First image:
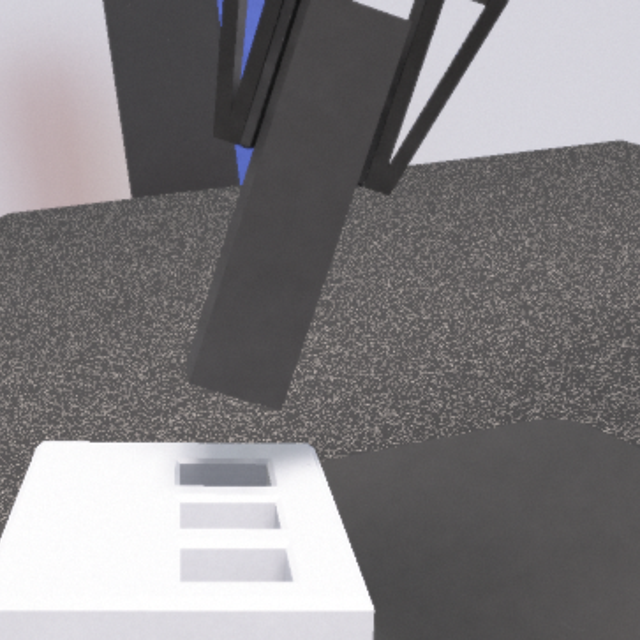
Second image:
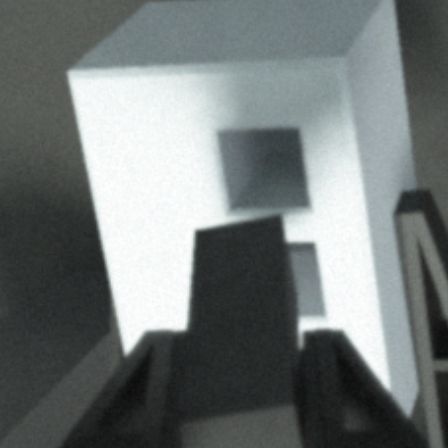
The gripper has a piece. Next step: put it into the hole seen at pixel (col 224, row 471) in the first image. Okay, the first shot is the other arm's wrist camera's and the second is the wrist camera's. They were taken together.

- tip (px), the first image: [232, 386]
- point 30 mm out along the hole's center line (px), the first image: [229, 233]
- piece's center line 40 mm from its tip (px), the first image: [340, 54]
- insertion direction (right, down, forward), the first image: [-0.02, 0.96, 0.26]
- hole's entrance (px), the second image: [262, 171]
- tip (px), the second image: [246, 261]
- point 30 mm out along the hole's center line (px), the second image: [189, 276]
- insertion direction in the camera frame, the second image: [0.23, -0.37, 0.90]
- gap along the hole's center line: 13 mm
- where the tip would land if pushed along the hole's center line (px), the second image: [273, 218]
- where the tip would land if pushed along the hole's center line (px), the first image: [230, 487]
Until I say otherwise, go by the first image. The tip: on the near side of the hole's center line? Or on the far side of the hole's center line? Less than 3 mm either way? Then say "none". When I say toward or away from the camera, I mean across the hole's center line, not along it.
near side
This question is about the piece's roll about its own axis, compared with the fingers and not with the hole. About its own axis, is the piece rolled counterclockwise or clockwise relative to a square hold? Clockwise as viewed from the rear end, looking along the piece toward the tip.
counterclockwise
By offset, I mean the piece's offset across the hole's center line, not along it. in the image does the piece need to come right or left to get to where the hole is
left
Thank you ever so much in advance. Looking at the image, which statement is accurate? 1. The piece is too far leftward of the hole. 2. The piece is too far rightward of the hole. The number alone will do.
2
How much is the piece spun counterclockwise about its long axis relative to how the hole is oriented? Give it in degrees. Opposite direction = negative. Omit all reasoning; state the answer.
2
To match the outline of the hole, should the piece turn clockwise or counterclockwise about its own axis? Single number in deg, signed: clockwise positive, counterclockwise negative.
2
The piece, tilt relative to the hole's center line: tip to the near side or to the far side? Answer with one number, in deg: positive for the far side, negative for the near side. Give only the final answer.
-1
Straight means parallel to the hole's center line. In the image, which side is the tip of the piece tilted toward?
Left
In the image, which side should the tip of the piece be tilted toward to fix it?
Right
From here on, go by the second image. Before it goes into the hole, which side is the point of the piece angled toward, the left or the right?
It's angled toward the left.
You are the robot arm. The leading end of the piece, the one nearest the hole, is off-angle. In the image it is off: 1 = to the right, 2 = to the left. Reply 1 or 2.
2
